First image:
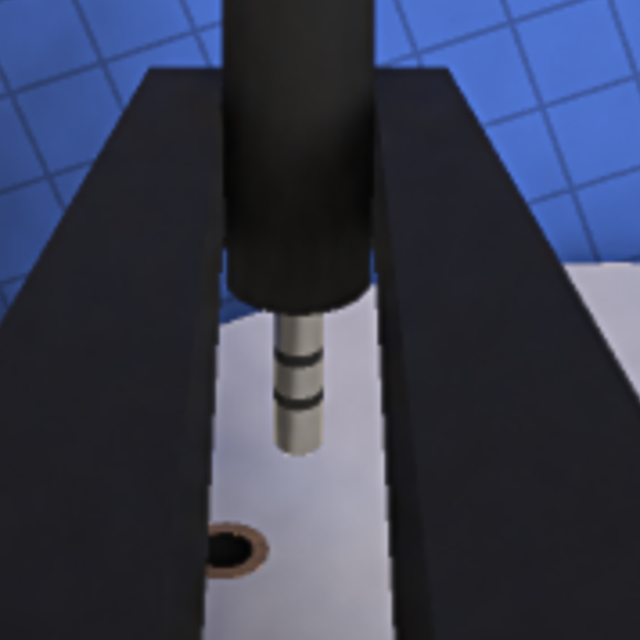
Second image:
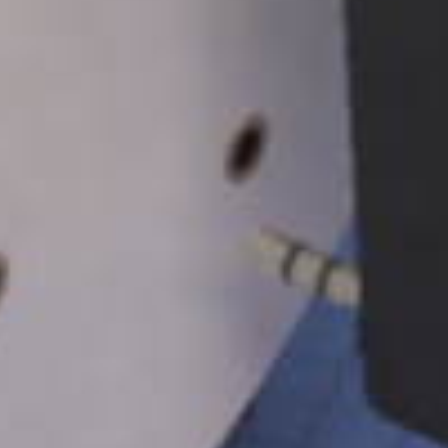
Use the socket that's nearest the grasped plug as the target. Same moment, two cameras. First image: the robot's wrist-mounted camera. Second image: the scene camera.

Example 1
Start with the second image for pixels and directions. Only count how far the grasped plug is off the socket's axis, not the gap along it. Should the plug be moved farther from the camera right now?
Yes
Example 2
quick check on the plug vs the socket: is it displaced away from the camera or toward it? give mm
toward the camera, 1.8 mm
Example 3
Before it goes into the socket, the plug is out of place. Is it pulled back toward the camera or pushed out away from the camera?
Pulled back
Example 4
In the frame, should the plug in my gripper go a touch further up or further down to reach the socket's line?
up
